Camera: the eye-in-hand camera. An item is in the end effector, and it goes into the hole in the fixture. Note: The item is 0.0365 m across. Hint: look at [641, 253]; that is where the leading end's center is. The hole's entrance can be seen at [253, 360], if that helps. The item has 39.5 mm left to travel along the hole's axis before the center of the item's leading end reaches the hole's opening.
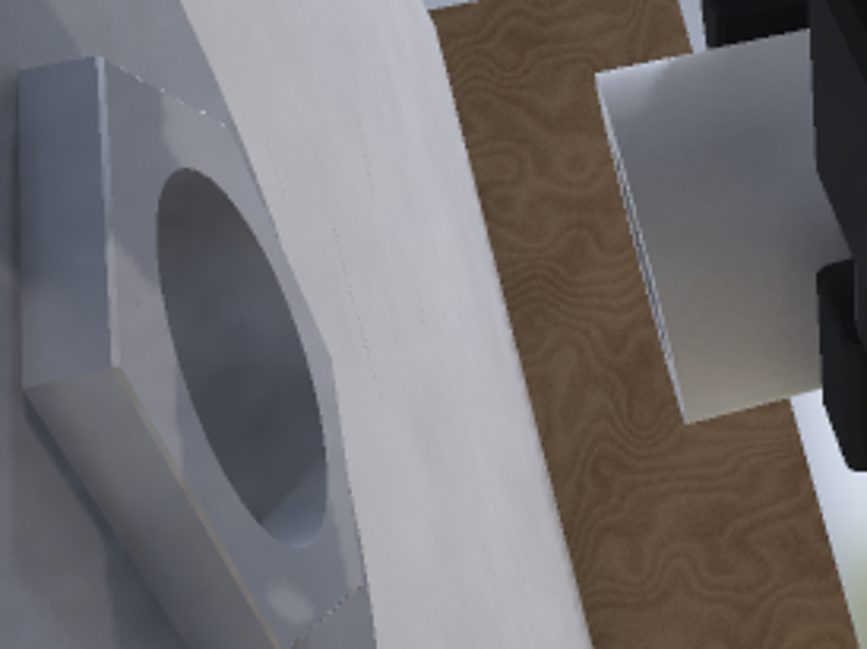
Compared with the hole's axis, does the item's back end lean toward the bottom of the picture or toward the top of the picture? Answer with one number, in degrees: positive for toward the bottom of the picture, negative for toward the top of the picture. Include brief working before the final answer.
Leading end at [641, 253]
10 mm back along its center line: [735, 231]
If it were straight, that would be at [735, 231]
The difference has a component of 0.0 px toward the bottom of the picture
At about 9.7 px/mm, that's 0.0 / 9.7 = 0.0 mm
Its back end leans asin(0.0 / 10) = 0° that way
=> 0
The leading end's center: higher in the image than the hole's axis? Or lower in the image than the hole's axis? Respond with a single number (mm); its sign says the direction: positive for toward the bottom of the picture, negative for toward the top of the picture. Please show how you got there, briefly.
Leading end at [641, 253], hole at [253, 360]
Gap along the axis ≈ 39.5 mm
Pushed straight in, it lands at [244, 347]
Its miss has a component of 15.1 px toward the top of the picture
Scale that way ≈ 10.33 px/mm
Offset = 15.1 / 10.33 = 1.5 mm
=> -1.5
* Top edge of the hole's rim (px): [191, 168]
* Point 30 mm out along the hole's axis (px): [554, 289]
